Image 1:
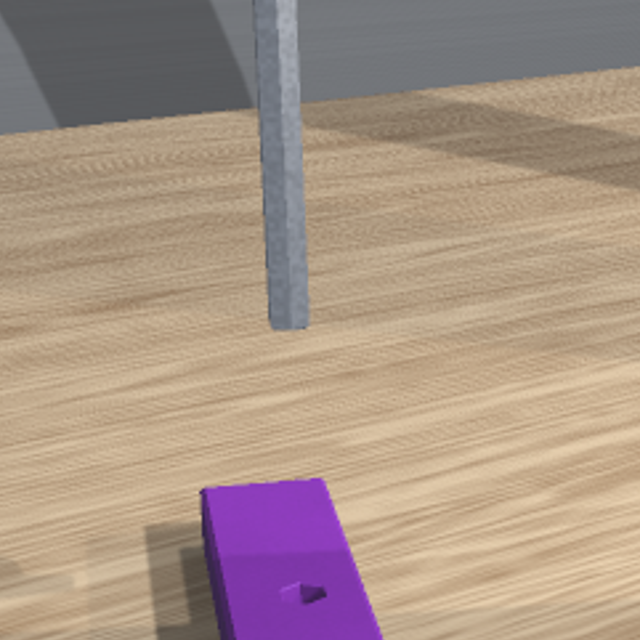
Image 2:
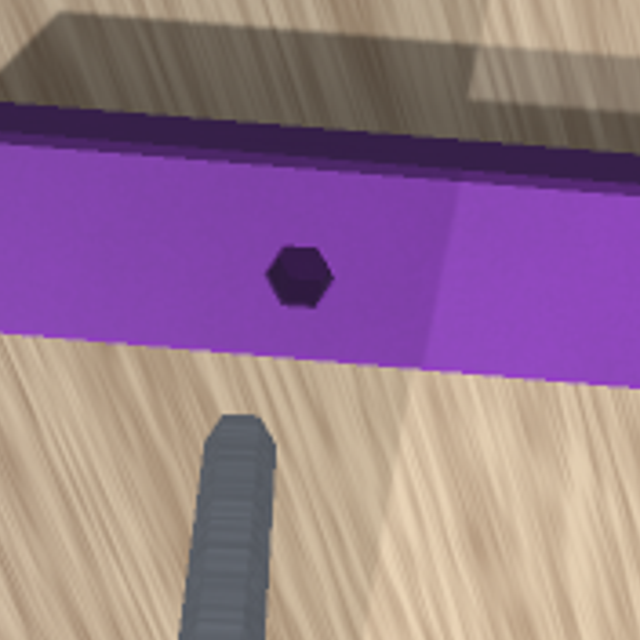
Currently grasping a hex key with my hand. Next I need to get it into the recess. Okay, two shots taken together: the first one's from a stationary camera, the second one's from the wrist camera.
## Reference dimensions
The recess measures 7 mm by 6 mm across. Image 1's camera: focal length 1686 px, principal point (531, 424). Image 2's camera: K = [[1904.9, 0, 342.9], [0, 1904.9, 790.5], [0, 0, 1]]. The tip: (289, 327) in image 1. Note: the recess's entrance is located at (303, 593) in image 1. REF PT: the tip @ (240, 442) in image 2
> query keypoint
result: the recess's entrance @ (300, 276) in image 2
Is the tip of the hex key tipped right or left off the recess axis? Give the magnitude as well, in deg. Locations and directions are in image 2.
left, 5°
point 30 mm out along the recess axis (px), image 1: (296, 403)
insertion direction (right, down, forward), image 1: [-0.01, 0.93, 0.36]
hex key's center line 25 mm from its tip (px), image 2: (226, 587)
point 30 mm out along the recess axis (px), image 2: (265, 394)
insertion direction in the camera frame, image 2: [0.09, -0.57, 0.82]
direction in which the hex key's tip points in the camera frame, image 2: [0.00, -0.58, 0.81]
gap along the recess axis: 42 mm
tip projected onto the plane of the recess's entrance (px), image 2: (294, 270)
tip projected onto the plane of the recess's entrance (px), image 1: (299, 595)
